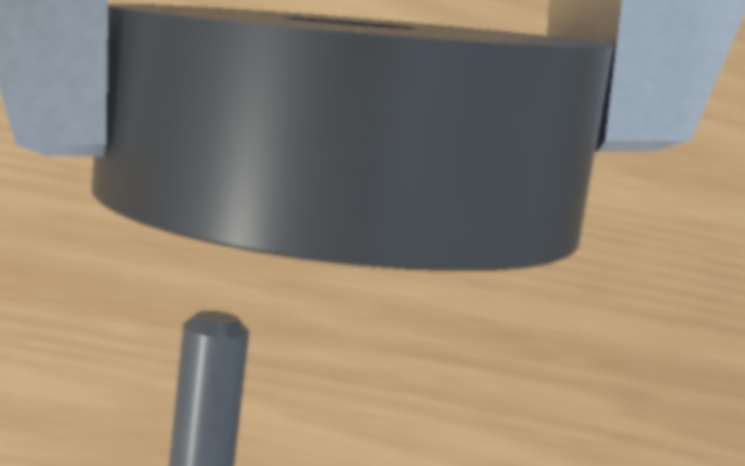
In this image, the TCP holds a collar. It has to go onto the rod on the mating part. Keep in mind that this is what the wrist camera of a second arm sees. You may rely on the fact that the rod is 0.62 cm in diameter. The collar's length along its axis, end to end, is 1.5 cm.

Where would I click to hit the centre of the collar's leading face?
(324, 211)

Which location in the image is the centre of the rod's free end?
(217, 316)

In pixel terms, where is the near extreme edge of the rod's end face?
(216, 322)

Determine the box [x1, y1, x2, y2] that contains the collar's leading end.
[90, 169, 577, 272]

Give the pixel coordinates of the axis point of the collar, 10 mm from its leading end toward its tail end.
(339, 86)

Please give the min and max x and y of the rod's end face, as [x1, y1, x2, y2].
[195, 310, 239, 323]

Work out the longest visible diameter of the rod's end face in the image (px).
44 px

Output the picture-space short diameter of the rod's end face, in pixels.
12 px

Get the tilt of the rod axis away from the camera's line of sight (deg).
74°

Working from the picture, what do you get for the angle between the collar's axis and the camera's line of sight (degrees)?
80°

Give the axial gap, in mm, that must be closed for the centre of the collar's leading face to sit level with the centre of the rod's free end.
13.0 mm

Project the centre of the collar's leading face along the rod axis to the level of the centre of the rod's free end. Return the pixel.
(305, 366)

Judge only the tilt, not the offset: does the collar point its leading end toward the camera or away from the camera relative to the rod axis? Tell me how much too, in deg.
0°

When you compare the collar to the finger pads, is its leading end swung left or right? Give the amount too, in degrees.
Left, 4°

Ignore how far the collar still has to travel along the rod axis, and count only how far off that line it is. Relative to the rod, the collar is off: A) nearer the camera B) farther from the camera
A

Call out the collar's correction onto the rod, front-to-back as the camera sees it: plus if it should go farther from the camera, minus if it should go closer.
+11.6 mm
